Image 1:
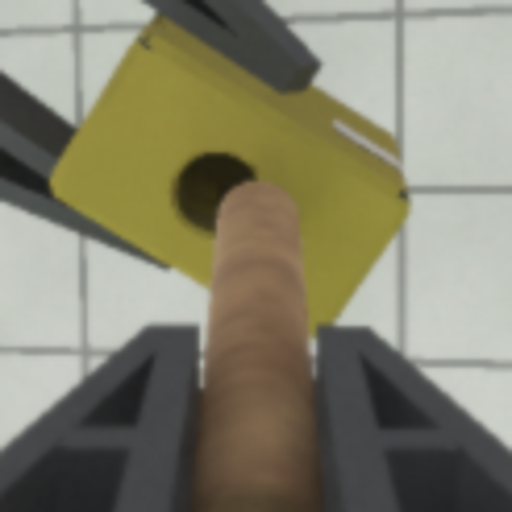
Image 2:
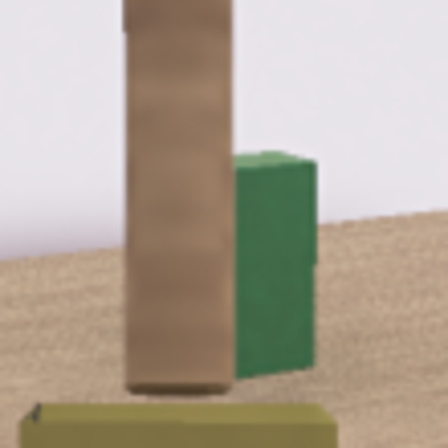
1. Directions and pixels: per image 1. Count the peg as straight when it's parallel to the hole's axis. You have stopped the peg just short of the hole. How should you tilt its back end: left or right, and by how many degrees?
Left, 2°
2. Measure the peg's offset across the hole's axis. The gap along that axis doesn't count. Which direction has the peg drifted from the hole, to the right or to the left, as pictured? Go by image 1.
It has drifted to the right.
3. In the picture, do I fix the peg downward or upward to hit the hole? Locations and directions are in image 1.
Fix it upward in the picture.
